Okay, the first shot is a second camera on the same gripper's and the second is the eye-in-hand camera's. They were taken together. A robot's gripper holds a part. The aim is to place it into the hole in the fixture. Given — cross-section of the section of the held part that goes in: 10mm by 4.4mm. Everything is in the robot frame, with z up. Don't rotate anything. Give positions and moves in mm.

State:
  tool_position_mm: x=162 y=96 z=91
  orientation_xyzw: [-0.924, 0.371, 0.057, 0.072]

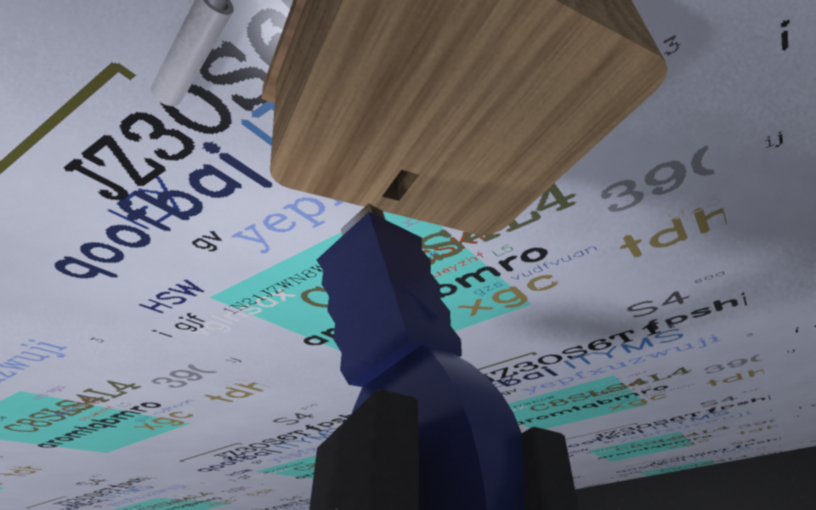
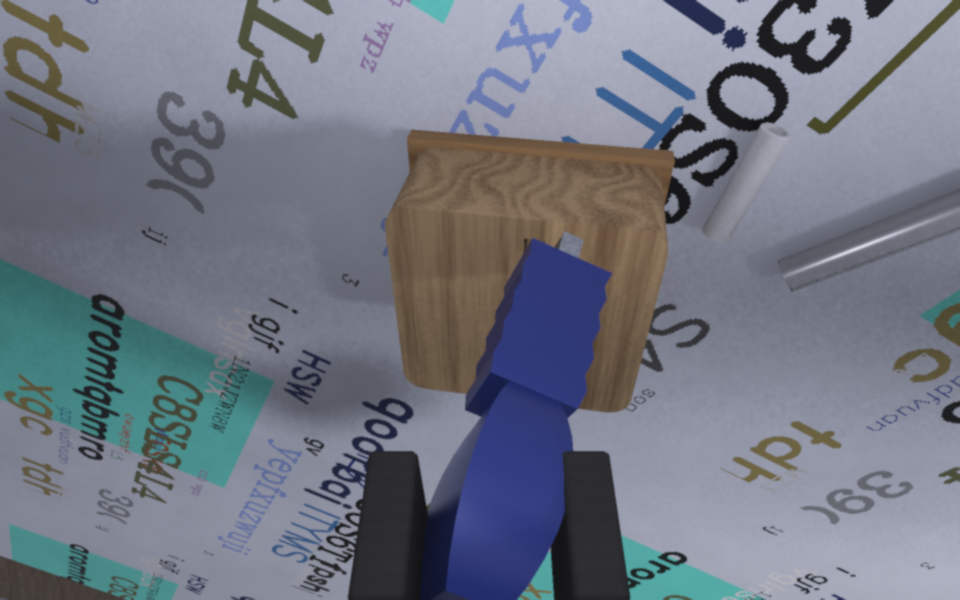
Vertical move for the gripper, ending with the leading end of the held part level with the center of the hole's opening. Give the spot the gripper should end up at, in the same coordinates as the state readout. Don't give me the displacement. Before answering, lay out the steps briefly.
Now at x=162 y=96 z=91
Move by x=0 y=0 z=-6
x: 162 + 0 = 162
y: 96 + 0 = 96
z: 91 - 6 = 85
So: x=162 y=96 z=85
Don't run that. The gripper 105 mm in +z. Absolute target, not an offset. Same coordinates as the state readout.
x=162 y=96 z=196
